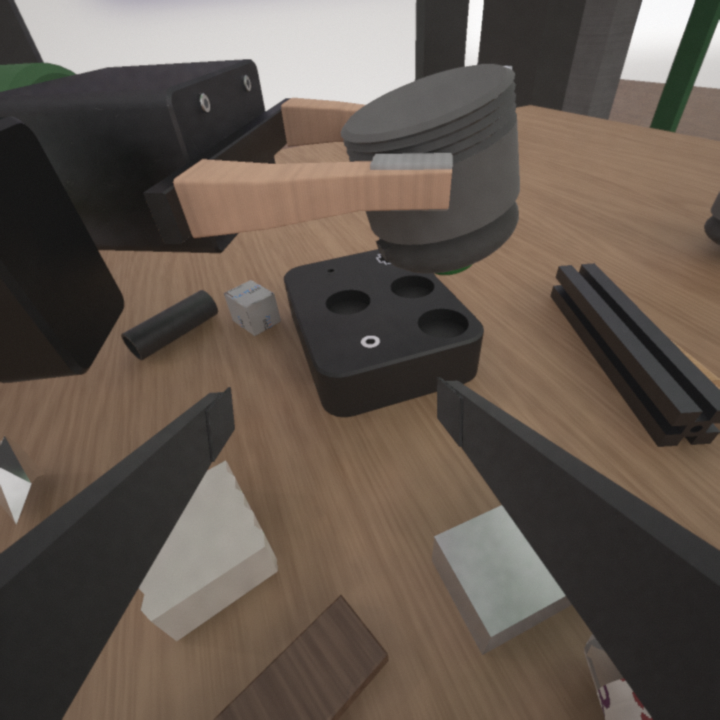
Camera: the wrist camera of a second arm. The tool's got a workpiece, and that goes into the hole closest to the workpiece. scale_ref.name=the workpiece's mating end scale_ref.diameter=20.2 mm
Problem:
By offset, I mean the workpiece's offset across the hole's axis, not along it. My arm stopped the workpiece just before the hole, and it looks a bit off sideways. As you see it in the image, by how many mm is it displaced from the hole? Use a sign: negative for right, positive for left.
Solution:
-2 mm

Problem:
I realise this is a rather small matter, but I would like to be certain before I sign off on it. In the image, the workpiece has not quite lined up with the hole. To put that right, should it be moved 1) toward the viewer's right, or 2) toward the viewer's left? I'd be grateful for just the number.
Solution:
2

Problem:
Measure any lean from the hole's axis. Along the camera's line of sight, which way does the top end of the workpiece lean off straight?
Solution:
Toward the camera

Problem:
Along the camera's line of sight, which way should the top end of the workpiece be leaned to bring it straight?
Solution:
Away from the camera

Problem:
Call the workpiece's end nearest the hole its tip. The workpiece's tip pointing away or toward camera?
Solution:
away

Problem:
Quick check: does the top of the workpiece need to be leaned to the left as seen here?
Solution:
No.

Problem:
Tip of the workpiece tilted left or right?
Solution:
Right
